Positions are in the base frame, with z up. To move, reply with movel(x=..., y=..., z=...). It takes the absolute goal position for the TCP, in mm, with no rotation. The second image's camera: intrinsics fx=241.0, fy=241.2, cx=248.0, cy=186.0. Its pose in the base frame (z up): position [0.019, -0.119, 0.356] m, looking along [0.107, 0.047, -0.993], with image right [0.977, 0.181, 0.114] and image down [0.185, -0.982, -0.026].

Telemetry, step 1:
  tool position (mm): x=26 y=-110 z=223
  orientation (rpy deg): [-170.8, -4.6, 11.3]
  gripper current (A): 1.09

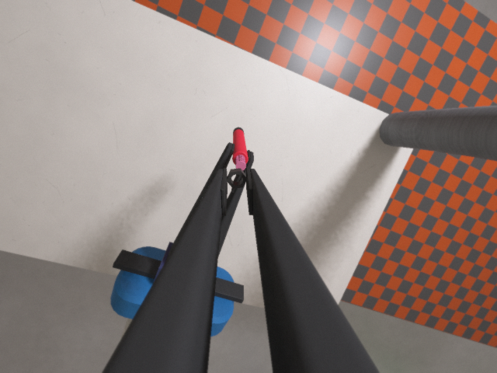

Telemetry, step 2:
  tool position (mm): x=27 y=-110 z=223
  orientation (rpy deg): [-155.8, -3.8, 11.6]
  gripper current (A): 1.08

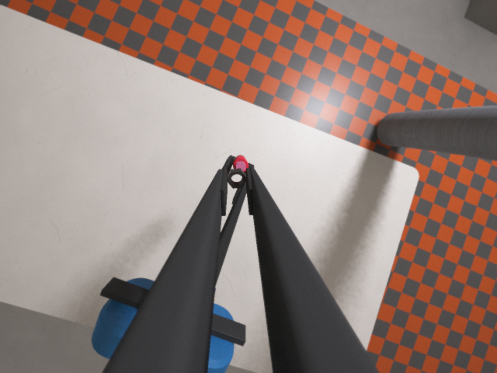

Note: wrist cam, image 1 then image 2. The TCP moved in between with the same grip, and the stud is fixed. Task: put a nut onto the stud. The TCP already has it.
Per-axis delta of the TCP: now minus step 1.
x=1 y=0 z=0
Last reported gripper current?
1.08 A
